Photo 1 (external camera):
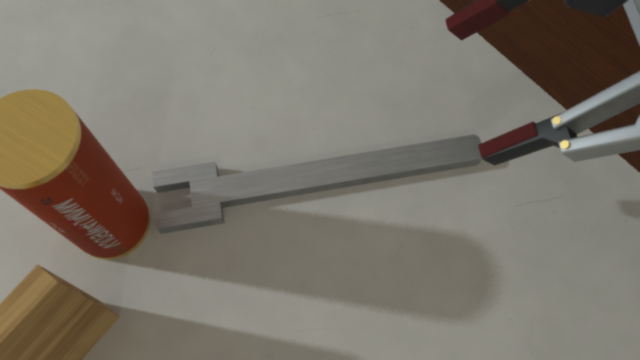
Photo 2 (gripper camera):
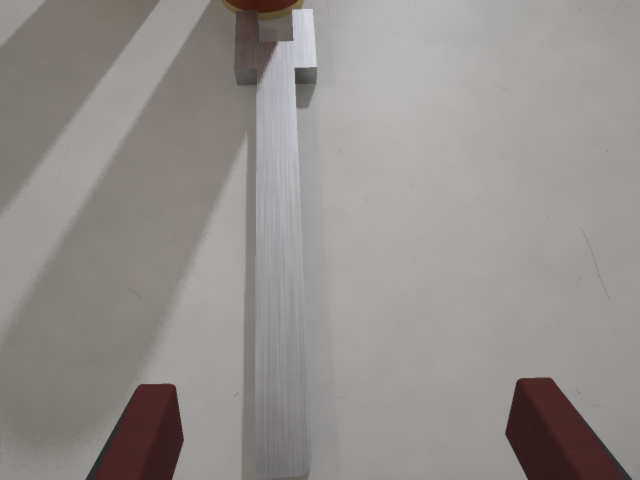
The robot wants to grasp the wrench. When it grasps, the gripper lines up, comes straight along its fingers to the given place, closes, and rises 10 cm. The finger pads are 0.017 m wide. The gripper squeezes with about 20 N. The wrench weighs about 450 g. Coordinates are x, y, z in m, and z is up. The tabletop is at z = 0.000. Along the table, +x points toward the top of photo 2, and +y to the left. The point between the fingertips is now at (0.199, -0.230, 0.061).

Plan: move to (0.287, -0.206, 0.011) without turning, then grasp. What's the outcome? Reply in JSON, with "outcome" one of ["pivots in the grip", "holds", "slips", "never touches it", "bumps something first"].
{"outcome": "holds"}

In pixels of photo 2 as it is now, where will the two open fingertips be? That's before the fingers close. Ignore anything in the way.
(180, 209) and (374, 208)
